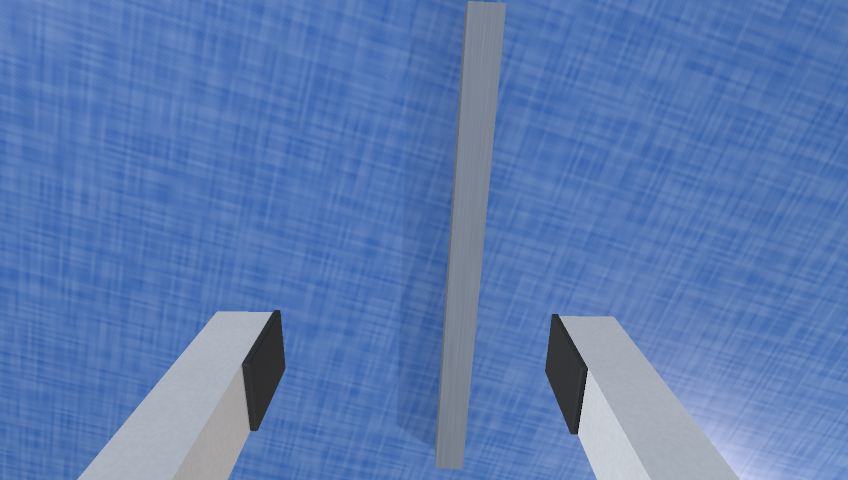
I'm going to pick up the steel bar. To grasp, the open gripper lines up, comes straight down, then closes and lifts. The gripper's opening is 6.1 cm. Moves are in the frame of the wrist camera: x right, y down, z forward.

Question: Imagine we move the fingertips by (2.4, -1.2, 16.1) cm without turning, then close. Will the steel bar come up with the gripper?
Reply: Yes

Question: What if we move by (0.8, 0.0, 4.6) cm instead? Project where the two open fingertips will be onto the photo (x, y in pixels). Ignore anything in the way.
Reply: (349, 310) and (536, 312)
